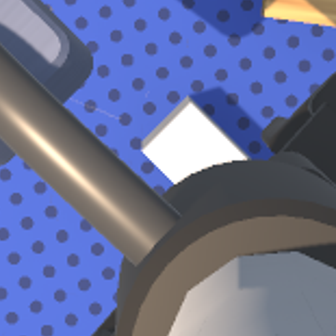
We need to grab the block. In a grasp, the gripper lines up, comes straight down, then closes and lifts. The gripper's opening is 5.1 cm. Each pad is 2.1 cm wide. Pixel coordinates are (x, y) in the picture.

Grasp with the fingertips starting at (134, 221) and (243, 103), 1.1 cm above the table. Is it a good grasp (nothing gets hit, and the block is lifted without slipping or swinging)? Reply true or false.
true
